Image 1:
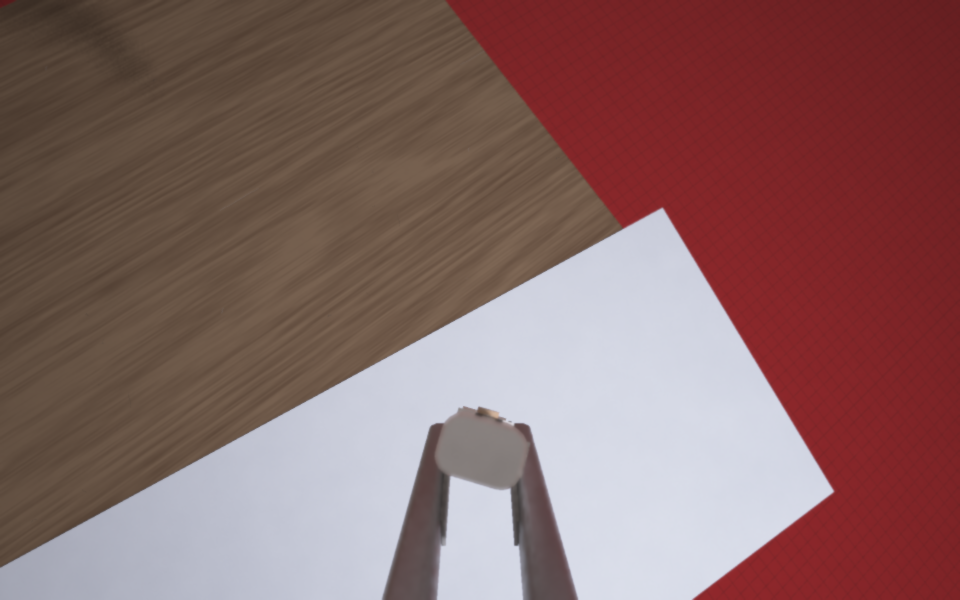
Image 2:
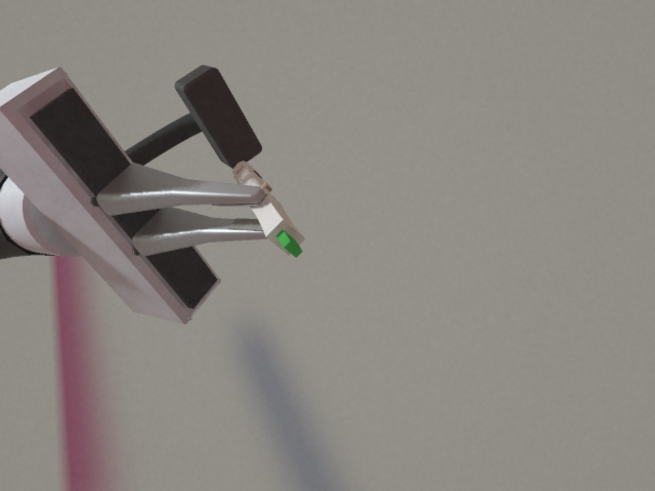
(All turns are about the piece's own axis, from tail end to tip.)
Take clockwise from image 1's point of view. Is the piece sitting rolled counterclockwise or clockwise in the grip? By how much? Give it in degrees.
Clockwise, 16°
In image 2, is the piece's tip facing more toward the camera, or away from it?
Toward
